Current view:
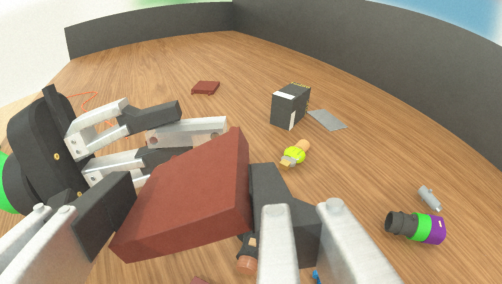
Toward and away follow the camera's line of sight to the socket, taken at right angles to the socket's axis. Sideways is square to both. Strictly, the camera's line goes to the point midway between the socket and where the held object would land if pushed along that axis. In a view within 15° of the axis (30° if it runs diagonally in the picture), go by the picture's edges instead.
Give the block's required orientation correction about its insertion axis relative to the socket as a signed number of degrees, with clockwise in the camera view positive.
23°
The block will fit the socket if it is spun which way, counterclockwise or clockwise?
clockwise
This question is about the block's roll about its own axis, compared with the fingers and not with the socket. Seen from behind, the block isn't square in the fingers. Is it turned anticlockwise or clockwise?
anticlockwise
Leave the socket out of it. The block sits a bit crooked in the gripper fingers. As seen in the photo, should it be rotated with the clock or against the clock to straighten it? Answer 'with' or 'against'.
with
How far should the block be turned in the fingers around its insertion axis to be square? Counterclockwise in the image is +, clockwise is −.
-23°
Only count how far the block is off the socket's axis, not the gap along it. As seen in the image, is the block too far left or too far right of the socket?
Too far right
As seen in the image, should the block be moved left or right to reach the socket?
Left
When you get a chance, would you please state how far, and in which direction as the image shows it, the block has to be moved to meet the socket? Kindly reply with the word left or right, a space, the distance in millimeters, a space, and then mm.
left 12.5 mm
